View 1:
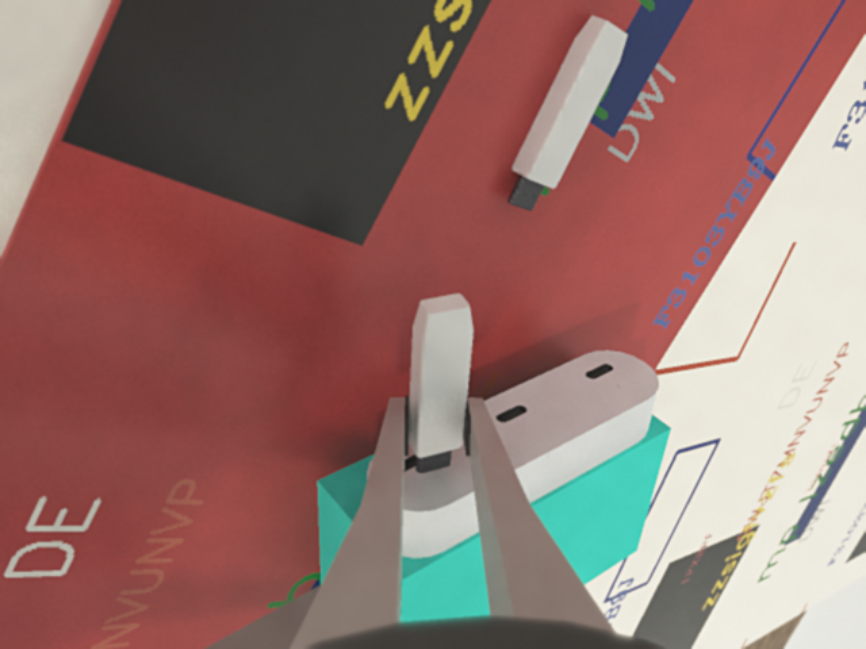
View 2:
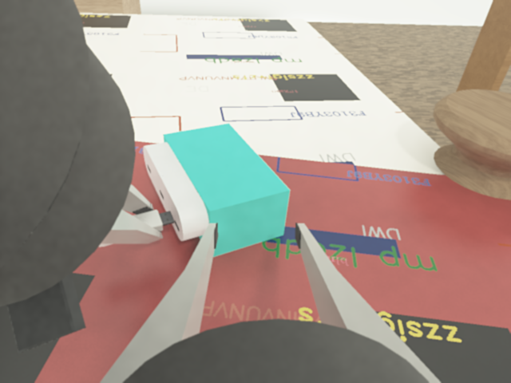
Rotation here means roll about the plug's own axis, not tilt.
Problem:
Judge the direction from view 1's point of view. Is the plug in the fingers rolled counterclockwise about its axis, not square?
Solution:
yes
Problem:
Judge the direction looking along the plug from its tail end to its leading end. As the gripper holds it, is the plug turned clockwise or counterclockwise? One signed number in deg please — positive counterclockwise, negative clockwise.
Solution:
+22
